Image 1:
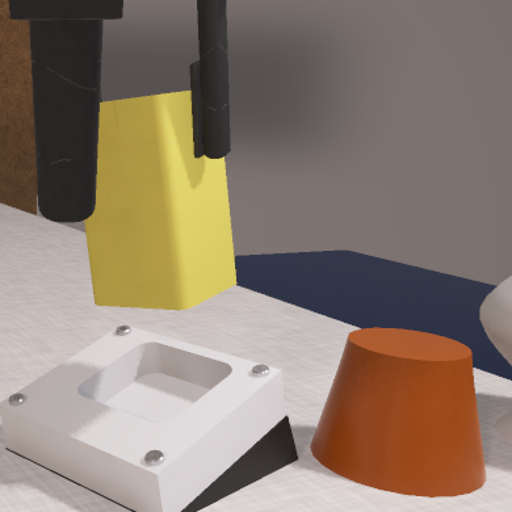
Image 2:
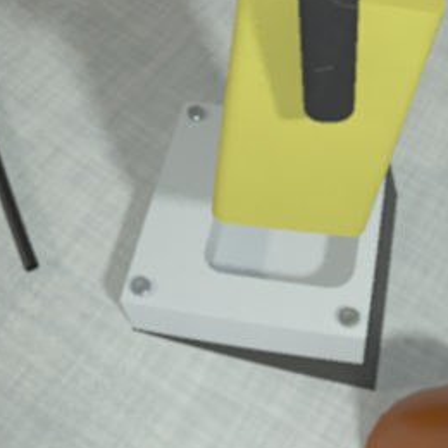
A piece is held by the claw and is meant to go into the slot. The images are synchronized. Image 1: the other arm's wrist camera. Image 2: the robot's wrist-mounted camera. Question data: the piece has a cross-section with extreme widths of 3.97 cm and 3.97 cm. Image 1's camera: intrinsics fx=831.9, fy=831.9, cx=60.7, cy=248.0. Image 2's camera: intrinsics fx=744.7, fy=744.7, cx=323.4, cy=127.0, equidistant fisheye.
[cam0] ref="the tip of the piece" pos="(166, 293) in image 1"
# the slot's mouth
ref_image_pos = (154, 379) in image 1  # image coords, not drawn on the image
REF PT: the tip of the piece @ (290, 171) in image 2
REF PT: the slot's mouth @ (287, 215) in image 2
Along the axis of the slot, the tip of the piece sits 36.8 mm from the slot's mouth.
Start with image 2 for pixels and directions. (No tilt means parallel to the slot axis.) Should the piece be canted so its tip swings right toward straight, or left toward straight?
Right
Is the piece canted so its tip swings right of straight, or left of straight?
Left
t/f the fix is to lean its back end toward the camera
true
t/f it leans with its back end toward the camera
false
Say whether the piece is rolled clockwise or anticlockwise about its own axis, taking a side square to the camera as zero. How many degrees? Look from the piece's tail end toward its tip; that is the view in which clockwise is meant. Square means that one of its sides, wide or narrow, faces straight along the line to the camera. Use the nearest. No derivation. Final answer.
8.3° anticlockwise
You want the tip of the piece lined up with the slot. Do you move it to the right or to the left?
Left
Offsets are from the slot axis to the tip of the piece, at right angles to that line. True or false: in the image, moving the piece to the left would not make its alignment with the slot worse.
True
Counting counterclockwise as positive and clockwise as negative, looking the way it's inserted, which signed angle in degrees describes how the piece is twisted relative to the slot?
8.2°
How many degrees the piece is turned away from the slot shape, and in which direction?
8.2° counterclockwise
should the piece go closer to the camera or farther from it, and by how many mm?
farther from the camera, 9.2 mm
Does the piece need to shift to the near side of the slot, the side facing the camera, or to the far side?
far
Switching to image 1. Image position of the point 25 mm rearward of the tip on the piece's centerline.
(158, 226)
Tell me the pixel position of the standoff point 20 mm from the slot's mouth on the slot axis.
(147, 333)
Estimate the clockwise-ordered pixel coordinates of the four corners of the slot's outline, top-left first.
(69, 391), (146, 339), (239, 366), (163, 427)
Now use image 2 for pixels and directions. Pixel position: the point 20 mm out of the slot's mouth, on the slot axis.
(285, 179)
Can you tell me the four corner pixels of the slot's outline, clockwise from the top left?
(231, 149), (369, 165), (352, 290), (199, 269)
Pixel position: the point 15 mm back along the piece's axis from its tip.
(299, 132)
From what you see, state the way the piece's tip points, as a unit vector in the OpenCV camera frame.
[-0.18, 0.69, 0.70]
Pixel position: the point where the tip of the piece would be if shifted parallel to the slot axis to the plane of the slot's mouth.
(294, 240)
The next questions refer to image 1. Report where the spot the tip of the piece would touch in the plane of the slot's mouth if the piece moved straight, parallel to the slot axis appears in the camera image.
(177, 380)
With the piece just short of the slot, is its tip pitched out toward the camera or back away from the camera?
Out toward the camera
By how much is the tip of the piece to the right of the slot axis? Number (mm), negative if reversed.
8.8
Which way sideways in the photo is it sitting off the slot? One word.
right
